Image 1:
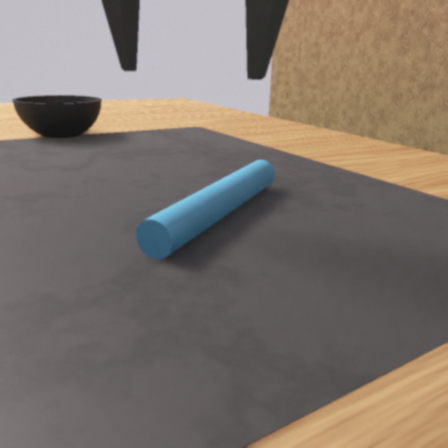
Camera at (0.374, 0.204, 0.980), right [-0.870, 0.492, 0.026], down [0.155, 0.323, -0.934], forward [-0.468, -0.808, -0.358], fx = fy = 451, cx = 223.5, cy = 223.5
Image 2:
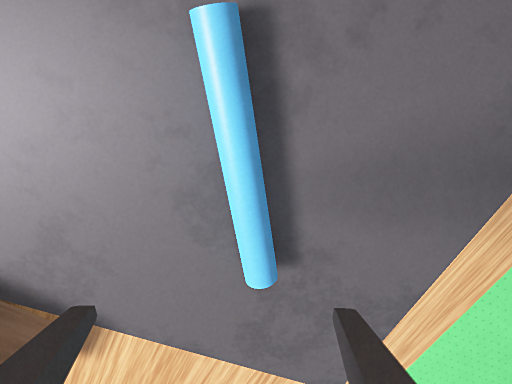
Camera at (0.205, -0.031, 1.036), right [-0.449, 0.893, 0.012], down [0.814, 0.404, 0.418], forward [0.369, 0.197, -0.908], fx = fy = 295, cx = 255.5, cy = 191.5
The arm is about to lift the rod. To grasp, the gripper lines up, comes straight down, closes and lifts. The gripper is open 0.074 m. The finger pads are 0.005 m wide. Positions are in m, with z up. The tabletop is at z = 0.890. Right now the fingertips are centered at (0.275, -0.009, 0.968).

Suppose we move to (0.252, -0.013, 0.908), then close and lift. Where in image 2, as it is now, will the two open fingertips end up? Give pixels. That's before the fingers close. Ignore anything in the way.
(162, 172) and (321, 175)

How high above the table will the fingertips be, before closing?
0.018 m

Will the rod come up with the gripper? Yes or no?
No
